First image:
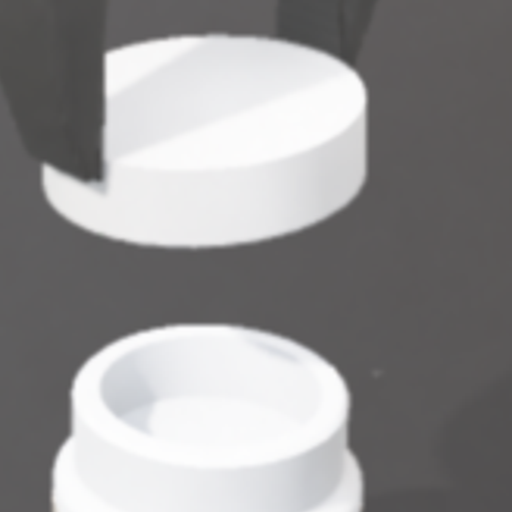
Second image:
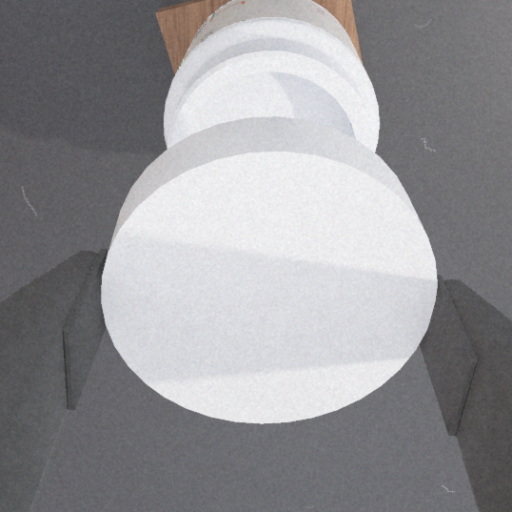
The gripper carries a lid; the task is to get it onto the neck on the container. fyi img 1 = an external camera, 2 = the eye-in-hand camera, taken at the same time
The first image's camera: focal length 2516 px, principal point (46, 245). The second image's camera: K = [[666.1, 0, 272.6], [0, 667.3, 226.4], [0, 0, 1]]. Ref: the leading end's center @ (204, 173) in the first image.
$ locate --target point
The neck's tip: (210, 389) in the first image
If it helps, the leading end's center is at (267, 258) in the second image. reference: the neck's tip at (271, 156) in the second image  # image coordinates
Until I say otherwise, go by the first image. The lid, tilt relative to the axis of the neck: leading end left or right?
Right
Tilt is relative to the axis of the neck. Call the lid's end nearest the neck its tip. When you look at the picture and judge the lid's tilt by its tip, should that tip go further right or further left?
The tip should go further left.
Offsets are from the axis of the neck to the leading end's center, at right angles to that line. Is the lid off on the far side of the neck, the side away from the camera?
Yes
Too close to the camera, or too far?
Too far.
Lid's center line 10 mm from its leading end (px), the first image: (201, 123)
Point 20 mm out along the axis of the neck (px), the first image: (214, 294)
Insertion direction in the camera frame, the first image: [0.00, 0.89, 0.45]
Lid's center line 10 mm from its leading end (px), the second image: (269, 289)
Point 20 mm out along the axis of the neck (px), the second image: (271, 190)
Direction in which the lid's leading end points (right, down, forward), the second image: [-0.05, -0.51, 0.86]
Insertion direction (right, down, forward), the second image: [0.00, -0.47, 0.89]
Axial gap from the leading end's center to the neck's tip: 42.8 mm
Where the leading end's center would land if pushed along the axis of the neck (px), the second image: (268, 170)
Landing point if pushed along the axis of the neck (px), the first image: (197, 380)
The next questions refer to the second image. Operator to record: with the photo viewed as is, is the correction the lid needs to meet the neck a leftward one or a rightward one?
Rightward
